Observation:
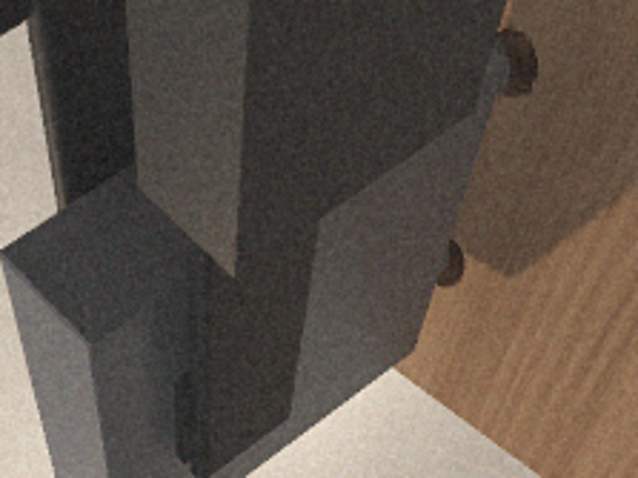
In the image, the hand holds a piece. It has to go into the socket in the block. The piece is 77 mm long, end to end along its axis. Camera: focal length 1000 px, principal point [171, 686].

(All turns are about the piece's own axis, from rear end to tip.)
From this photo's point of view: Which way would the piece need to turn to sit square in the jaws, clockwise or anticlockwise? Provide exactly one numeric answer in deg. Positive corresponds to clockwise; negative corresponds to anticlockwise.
0.0
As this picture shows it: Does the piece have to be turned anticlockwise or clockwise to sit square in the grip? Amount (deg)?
0.0°
